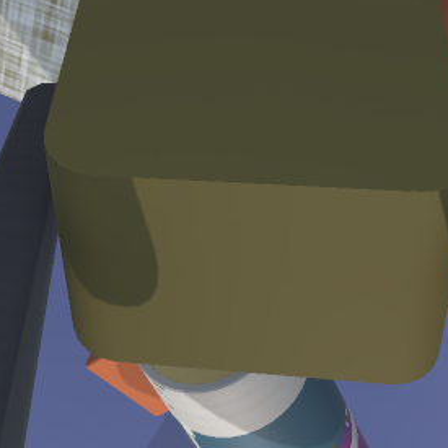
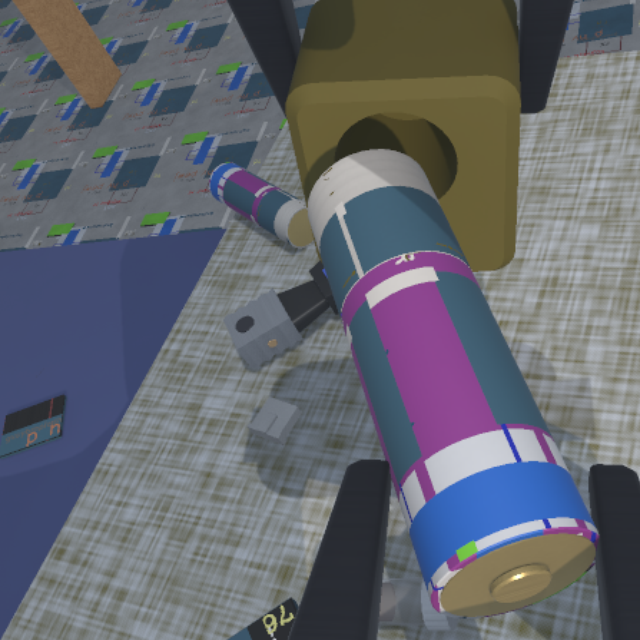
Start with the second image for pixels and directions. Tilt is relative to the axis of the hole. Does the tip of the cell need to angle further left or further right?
Further right

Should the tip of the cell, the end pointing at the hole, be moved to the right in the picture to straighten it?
Yes

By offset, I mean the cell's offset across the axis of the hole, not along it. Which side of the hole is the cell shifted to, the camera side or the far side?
The far side, 0.7 mm.

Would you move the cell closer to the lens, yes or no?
Yes

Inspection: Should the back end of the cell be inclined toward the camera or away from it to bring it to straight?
The back end should be inclined 4° away from the camera.

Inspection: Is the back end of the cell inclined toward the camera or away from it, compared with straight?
The back end is inclined 4° toward the camera.

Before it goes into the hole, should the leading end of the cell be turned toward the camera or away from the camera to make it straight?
toward

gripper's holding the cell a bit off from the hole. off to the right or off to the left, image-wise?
to the left

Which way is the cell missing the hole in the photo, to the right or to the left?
It's missing it to the left.

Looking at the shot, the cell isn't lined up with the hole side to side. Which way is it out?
Left
